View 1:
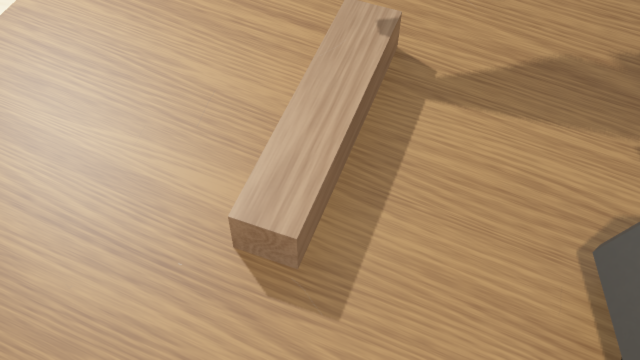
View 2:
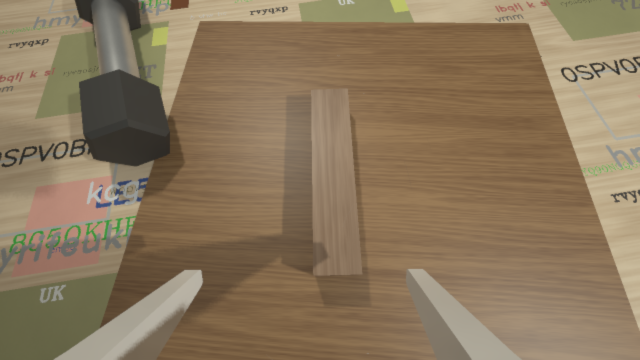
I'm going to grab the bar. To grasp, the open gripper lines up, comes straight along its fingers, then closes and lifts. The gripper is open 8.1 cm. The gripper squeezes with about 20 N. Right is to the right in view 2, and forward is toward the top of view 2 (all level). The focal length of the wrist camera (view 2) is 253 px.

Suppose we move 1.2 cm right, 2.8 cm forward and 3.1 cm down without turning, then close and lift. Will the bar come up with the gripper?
No
